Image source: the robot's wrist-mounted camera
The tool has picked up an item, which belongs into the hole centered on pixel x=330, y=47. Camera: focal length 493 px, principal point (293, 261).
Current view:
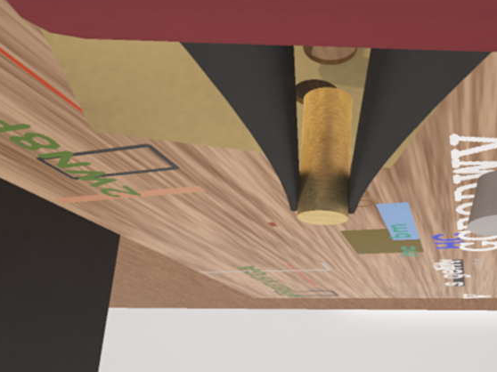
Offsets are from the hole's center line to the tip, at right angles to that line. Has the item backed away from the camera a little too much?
Yes
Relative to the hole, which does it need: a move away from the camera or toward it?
toward
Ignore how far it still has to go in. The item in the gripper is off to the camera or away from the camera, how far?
Away from the camera, 11.4 mm.
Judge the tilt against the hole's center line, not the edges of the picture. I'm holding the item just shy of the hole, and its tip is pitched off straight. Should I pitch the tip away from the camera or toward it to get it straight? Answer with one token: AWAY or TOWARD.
AWAY
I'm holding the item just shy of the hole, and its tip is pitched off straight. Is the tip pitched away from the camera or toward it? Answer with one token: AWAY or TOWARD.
TOWARD
